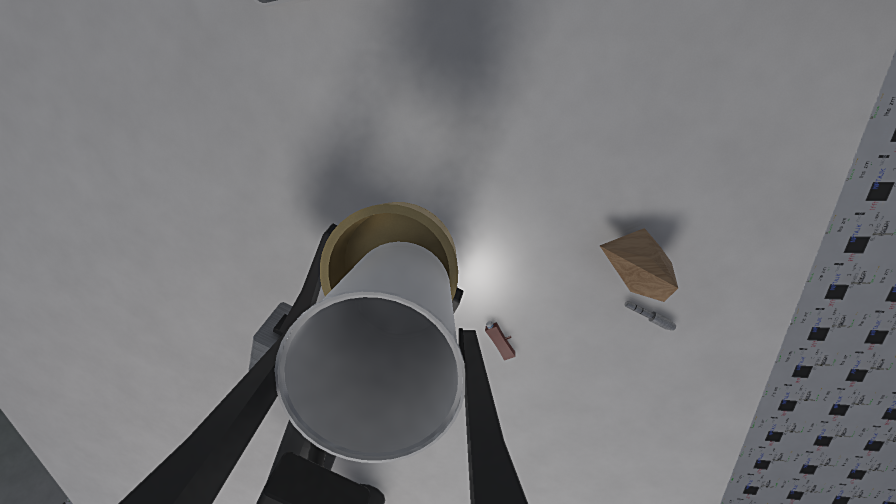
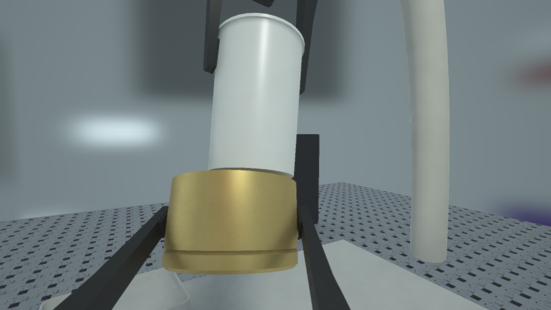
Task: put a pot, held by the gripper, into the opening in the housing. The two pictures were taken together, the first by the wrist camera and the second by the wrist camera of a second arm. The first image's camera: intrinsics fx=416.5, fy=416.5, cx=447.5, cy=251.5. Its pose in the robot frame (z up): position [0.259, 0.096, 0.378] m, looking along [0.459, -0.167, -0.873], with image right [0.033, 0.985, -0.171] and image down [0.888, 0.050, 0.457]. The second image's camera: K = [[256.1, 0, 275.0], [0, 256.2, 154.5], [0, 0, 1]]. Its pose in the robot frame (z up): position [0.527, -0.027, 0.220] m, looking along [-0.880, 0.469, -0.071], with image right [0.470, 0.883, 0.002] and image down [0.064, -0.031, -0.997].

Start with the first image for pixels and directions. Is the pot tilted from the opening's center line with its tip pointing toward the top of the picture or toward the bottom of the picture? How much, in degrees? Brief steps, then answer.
Tip at [401, 289]
50 mm back along its center line: [388, 328]
If it were straight, that would be at [387, 317]
The difference has a component of 11.4 px toward the bottom of the picture
At about 2.29 px/mm, that's 11.4 / 2.29 = 5.0 mm
Its tail end leans asin(5.0 / 50) = 6° that way, so its tip points toward the top of the picture
Answer: 6 degrees up
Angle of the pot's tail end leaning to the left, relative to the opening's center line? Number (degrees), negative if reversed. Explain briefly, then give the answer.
Tip at [401, 289]
50 mm back along its center line: [388, 328]
If it were straight, that would be at [387, 317]
The difference has a component of 0.2 px to the right
At about 2.37 px/mm, that's 0.2 / 2.37 = 0.1 mm
Its tail end leans asin(0.1 / 50) = 0° that way
Answer: 0
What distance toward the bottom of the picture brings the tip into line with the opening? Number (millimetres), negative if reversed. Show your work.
Tip at [401, 289], opening at [389, 273]
Gap along the axis ≈ 5.5 mm
Pushed straight in, it lands at [402, 287]
Its miss has a component of 13.6 px toward the bottom of the picture
Scale that way ≈ 1.78 px/mm
Offset = 13.6 / 1.78 = 7.6 mm
Answer: -7.6
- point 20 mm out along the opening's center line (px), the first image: [383, 281]
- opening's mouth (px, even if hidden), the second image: [236, 184]
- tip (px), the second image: [251, 174]
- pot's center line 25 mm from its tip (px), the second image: [254, 136]
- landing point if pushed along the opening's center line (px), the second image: [251, 183]
